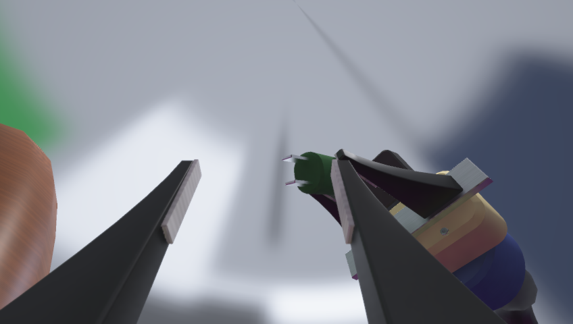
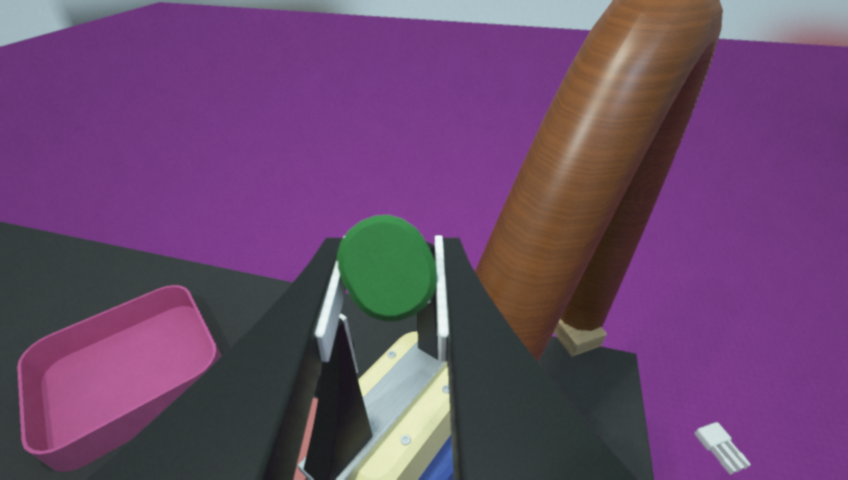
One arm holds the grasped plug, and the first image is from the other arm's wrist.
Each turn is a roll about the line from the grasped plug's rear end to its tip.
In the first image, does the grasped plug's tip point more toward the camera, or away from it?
toward

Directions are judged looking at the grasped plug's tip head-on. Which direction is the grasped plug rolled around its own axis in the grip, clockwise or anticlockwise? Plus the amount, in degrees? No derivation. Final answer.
clockwise, 29°
